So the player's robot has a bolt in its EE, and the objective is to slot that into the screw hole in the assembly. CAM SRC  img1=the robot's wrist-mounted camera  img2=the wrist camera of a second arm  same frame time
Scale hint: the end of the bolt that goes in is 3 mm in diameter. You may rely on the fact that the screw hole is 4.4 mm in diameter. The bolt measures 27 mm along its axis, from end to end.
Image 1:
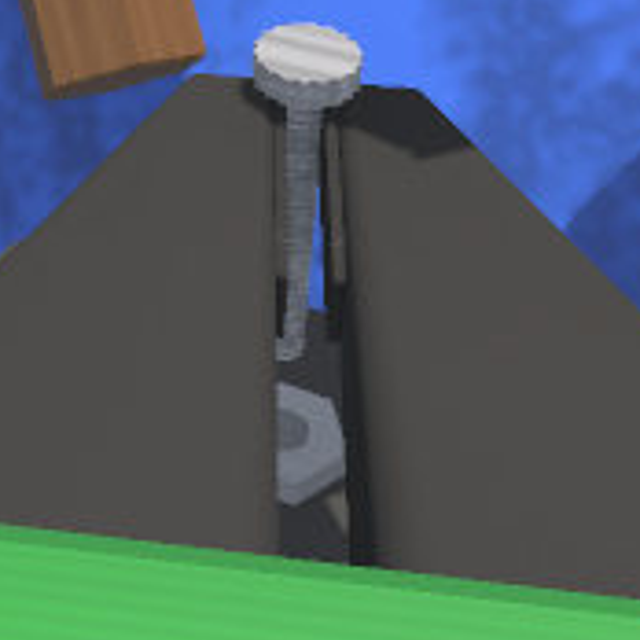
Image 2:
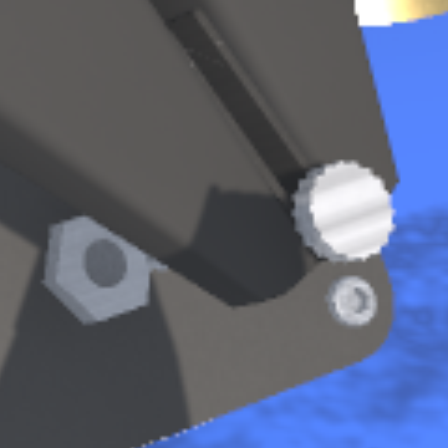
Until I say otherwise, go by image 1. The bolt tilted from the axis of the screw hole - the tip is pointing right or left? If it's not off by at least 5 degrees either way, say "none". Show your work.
Tip at x=283, y=347
20 mm back along its center line: x=301, y=133
If it were straight, that would be at x=301, y=133
The difference has a component of 0.7 px left
At about 14.85 px/mm, that's 0.7 / 14.85 = 0.0 mm
Its rear end leans asin(0.0 / 20) = 0° that way
=> none
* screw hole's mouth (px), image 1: x=281, y=428
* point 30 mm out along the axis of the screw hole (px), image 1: x=309, y=116
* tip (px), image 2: x=158, y=253
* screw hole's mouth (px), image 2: x=105, y=263
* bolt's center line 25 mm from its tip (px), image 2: x=337, y=213
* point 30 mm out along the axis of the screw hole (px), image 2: x=304, y=217
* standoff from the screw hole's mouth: 8.2 mm
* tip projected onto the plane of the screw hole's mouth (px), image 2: x=110, y=264
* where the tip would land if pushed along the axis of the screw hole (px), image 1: x=276, y=424

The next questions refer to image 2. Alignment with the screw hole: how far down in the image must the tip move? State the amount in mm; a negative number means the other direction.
-0.2

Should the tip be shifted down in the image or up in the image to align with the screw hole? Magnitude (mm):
up, 0.2 mm
